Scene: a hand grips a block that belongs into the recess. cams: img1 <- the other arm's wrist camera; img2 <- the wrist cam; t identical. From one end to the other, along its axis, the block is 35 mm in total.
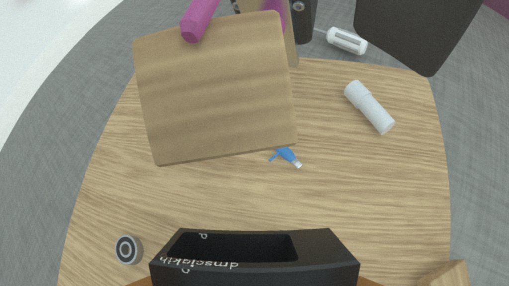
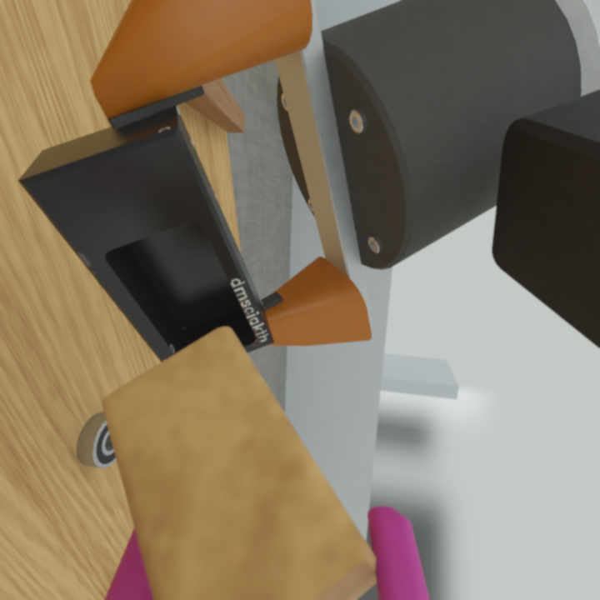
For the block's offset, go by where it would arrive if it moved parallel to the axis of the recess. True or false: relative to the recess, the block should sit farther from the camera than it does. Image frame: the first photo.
True
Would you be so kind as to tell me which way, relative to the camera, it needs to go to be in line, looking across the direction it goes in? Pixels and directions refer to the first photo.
Away from the camera
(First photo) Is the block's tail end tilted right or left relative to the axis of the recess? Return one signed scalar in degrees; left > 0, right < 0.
+10
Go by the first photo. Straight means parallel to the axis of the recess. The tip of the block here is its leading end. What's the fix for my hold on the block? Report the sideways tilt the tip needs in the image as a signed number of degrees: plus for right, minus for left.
-10°
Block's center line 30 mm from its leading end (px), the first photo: (209, 45)
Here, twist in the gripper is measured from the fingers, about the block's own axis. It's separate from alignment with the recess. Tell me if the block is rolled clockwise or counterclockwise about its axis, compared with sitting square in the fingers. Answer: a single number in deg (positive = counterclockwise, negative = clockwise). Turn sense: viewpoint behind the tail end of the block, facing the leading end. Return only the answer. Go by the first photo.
+13
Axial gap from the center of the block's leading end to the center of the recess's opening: 31.6 mm
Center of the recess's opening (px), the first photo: (233, 246)
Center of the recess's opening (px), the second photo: (191, 304)
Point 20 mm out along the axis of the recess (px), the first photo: (231, 186)
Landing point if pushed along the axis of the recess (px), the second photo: (201, 304)
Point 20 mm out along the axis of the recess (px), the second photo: (196, 364)
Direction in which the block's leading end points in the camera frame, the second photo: [-0.53, -0.60, 0.60]
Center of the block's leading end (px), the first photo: (226, 148)
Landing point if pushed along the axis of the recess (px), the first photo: (228, 249)
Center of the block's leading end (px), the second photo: (214, 409)
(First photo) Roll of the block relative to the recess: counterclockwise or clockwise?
Counterclockwise
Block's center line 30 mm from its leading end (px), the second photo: (299, 582)
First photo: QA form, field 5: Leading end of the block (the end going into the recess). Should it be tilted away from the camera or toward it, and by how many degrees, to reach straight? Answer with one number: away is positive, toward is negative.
-13°
